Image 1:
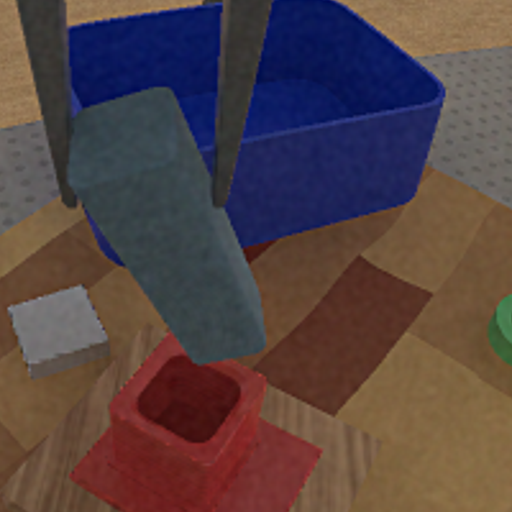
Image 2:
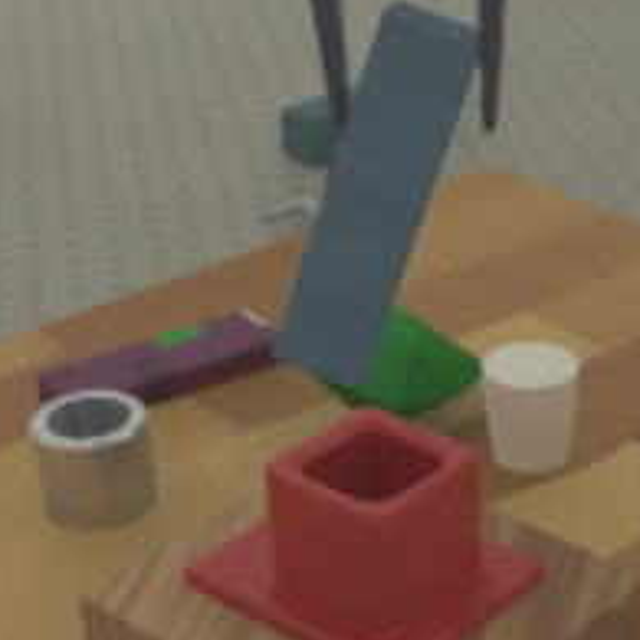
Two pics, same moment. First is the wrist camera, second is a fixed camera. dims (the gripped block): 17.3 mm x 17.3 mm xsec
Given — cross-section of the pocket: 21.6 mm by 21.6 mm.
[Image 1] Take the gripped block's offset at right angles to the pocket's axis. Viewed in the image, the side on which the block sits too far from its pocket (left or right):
Right
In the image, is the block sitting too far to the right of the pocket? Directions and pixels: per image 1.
Yes
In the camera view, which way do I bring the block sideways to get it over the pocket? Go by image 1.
To the left
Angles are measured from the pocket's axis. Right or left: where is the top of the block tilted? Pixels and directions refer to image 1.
left
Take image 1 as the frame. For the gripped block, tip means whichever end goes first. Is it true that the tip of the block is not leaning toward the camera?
Yes
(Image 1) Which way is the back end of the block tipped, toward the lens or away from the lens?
Toward the lens
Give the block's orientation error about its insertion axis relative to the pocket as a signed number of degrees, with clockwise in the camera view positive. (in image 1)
-34°
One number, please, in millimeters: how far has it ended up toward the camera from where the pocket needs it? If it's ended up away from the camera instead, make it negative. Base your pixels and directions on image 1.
-4 mm
